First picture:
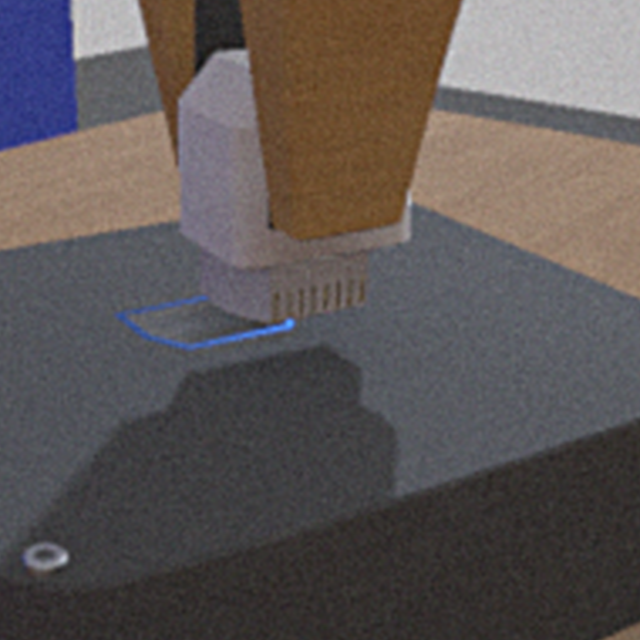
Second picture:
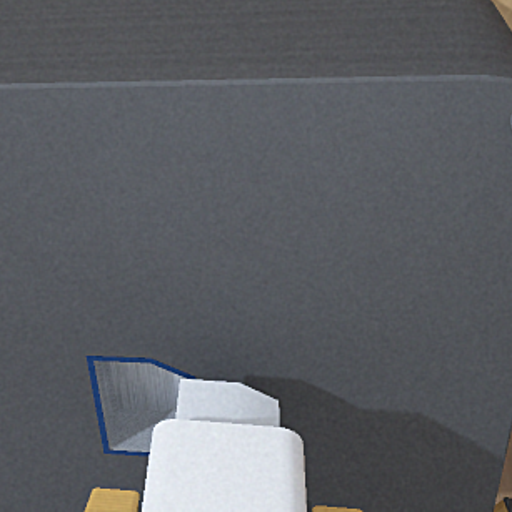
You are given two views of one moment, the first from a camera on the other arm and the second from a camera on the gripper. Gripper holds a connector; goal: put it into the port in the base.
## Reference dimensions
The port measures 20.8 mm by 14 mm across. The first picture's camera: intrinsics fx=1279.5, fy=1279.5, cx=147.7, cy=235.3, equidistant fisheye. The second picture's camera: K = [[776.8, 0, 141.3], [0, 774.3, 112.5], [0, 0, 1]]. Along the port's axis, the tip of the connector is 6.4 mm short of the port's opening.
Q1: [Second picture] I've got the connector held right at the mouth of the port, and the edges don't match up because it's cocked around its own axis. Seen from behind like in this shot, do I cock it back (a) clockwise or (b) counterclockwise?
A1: b
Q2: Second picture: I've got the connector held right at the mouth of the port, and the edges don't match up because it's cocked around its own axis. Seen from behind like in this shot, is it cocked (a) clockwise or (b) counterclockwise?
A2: a
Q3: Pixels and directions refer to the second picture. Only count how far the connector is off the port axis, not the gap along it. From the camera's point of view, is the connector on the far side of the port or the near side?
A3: The near side
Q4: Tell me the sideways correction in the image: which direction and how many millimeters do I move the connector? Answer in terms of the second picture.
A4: Left, 12.4 mm
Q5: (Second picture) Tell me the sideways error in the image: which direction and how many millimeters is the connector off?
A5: Right, 12.4 mm
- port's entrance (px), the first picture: x=214, y=318
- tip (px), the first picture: x=293, y=298
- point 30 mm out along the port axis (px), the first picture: x=210, y=102
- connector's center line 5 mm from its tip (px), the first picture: x=293, y=261
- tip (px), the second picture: x=229, y=429
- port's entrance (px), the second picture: x=146, y=409
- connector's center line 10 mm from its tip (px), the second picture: x=226, y=494
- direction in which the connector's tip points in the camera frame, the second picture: [0.13, -0.51, 0.85]
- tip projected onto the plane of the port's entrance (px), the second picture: x=230, y=392
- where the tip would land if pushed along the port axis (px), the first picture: x=293, y=344
